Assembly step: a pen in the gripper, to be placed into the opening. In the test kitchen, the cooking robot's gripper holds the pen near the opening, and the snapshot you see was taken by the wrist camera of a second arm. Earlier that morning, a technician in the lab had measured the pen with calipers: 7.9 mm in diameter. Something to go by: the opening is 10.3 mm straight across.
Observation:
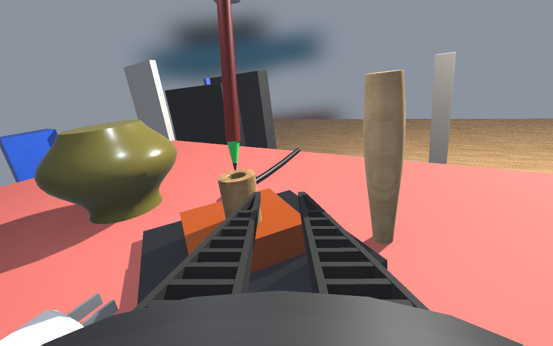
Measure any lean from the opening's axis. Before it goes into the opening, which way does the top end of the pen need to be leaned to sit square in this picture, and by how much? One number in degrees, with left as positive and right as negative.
6°

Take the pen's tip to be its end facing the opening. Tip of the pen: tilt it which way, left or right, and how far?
6° to the right

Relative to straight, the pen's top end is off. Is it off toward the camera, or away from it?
away

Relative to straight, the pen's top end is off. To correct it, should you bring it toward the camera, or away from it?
toward

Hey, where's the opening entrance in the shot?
(236, 175)

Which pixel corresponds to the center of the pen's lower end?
(235, 170)

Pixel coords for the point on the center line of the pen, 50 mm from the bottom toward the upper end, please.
(229, 80)

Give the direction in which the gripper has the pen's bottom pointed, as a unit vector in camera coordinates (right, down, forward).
[0.07, 1.00, -0.05]

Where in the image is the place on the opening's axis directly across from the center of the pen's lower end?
(235, 169)

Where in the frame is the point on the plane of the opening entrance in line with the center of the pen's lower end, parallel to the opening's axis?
(236, 176)

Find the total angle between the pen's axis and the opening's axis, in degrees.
22°
